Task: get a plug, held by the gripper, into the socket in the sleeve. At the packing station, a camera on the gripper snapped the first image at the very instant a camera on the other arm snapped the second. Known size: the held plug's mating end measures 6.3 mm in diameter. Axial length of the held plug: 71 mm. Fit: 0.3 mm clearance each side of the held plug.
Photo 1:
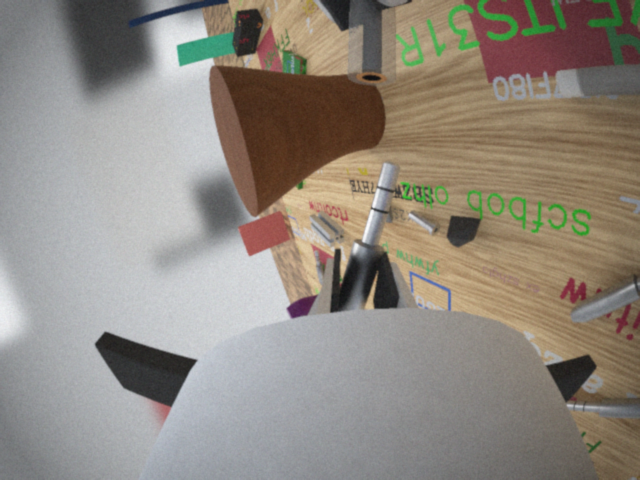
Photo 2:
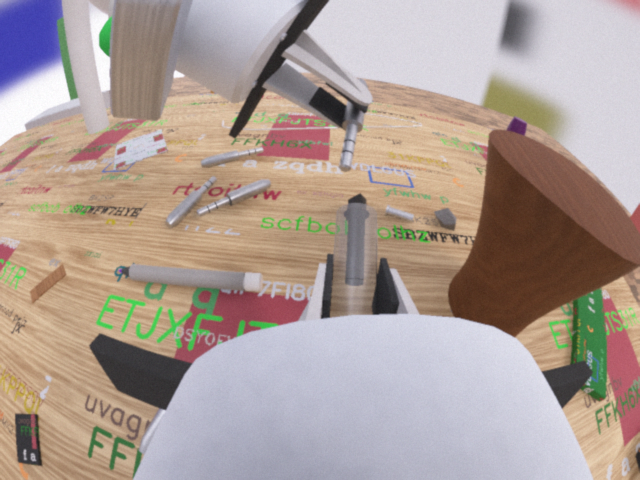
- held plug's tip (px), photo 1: (392, 162)
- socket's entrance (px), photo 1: (371, 77)
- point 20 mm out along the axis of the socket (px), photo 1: (369, 131)
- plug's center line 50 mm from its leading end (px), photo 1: (353, 293)
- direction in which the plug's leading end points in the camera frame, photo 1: [0.24, -0.93, -0.27]
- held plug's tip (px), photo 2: (344, 169)
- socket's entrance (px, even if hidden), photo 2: (356, 214)
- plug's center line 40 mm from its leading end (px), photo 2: (354, 114)
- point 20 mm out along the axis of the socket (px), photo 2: (357, 178)
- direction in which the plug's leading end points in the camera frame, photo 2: [-0.19, 0.93, -0.30]
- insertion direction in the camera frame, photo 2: [-0.09, 0.89, -0.45]
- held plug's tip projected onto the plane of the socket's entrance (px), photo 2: (341, 221)
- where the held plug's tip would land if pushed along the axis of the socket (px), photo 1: (396, 79)
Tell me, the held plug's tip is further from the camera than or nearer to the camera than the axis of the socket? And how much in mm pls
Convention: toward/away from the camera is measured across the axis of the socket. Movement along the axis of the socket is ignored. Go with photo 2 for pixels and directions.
further, 5.8 mm
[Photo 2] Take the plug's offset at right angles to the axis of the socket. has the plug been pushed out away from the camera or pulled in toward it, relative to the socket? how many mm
pushed out away from the camera, 5.8 mm
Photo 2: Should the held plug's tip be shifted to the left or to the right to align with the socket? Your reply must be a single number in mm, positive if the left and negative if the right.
-6.3
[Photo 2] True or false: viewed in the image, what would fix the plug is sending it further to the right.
True
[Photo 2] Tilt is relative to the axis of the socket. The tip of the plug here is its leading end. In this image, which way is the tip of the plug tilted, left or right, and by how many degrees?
Left, 6.8 degrees
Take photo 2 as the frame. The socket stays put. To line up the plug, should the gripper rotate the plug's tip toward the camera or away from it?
Rotate the tip 8.2° toward the camera.
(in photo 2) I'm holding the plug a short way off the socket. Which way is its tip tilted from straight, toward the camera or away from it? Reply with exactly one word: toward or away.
away
